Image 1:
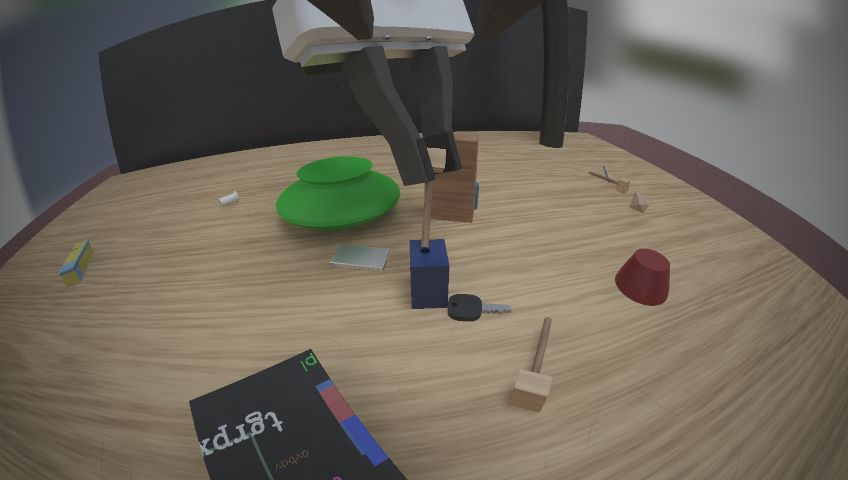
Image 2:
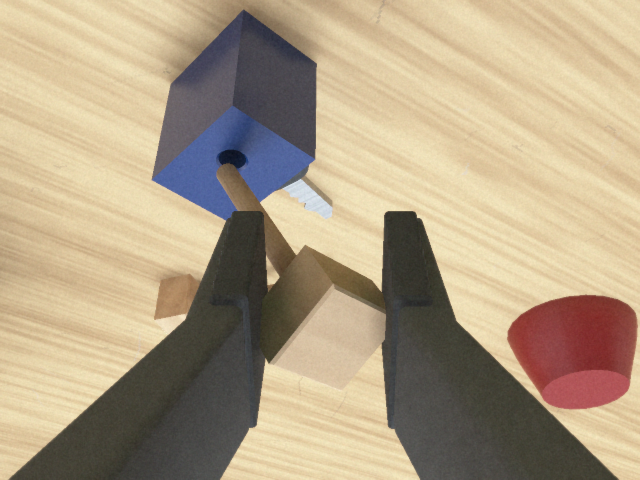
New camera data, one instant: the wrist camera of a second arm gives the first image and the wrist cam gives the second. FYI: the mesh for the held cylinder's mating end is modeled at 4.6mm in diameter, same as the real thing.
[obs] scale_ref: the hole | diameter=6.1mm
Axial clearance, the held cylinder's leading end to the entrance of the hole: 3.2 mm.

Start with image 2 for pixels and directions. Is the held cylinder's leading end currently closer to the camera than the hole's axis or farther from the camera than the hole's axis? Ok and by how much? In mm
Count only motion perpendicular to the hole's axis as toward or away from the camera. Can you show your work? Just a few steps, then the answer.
Image 2: tip at (226, 173), hole at (232, 161)
Image 1: tip at (424, 246), hole at (425, 250)
Let g be the gap along the axis, d the offset away from image 2's camera, and s the offset to the right in image 2
s ≈ -0.9 mm
In image 2 it looks 2.8 mm out along the axis: 0.72 g + 0.7 d = 2.8
In image 1 it looks 2.1 mm out along the axis: 0.84 g - 0.44 d + 0.32 s = 2.1
Solving: g = 3.2 mm, d = 0.7 mm
Answer: 0.7 mm farther
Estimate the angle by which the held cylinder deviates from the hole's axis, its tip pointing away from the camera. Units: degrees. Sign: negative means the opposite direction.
21
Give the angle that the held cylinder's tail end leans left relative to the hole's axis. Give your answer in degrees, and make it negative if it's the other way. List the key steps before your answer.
Tip at (226, 173)
50 mm back along its center line: (314, 306)
If it were straight, that would be at (203, 379)
The difference has a component of 99.4 px right
At about 5.83 px/mm, that's 99.4 / 5.83 = 17.0 mm
Its tail end leans asin(17.0 / 50) = 20° that way, so its tip points left
Answer: -20
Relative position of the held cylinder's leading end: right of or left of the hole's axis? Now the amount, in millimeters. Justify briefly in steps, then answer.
Tip at (226, 173), hole at (232, 161)
Gap along the axis ≈ 3.2 mm
Pushed straight in, it lands at (227, 162)
Its miss has a component of 4.2 px left
Scale that way ≈ 4.57 px/mm
Offset = 4.2 / 4.57 = 0.9 mm
Answer: 0.9 mm left
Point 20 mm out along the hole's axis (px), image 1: (425, 221)
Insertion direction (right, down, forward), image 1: [0.00, 0.87, 0.49]
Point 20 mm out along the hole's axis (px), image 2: (224, 231)
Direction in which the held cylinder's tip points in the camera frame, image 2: [-0.39, -0.51, 0.76]
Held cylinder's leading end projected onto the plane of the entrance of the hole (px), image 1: (424, 251)
